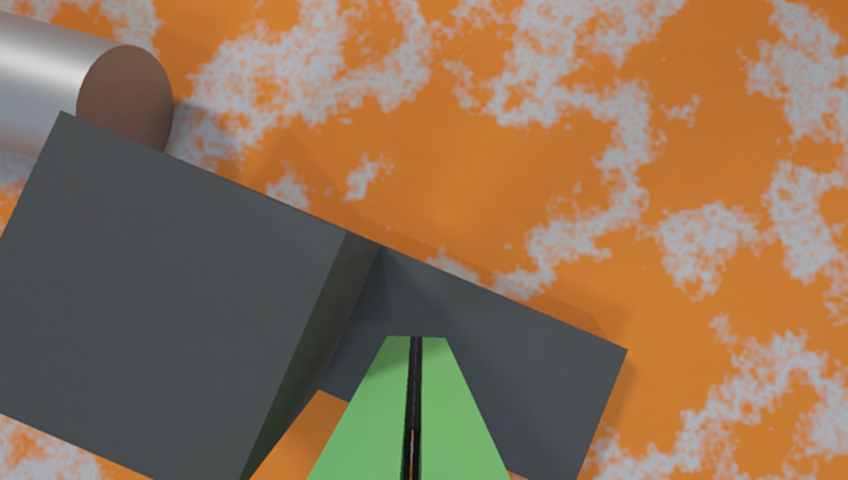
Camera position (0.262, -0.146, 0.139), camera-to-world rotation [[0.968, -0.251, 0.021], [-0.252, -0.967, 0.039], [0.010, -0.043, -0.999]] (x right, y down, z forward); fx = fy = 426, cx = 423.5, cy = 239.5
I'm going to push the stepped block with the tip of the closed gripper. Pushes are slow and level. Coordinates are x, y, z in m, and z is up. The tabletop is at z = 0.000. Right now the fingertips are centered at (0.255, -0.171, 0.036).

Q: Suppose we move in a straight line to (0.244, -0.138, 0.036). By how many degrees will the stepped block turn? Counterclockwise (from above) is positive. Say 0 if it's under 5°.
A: 14

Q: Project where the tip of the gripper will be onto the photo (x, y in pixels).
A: (337, 243)

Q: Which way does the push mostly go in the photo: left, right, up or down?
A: up

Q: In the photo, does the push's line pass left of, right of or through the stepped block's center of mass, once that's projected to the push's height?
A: Right of it
